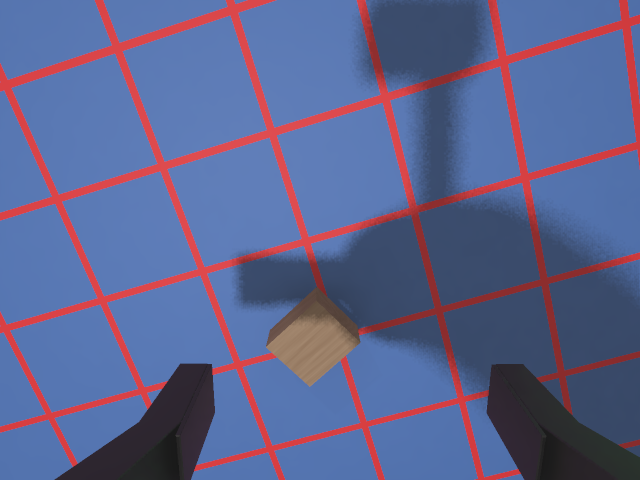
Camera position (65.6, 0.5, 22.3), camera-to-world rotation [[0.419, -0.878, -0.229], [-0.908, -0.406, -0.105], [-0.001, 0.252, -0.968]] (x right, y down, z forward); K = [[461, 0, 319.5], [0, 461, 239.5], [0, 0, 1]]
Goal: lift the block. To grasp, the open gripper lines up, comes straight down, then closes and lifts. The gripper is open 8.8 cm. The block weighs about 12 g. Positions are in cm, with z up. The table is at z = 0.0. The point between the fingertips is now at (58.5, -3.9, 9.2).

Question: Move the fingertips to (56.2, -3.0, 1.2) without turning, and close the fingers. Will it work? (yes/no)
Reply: yes

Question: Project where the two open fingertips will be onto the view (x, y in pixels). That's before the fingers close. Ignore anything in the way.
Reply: (217, 328) and (394, 328)

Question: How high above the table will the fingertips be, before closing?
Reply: 1.2 cm
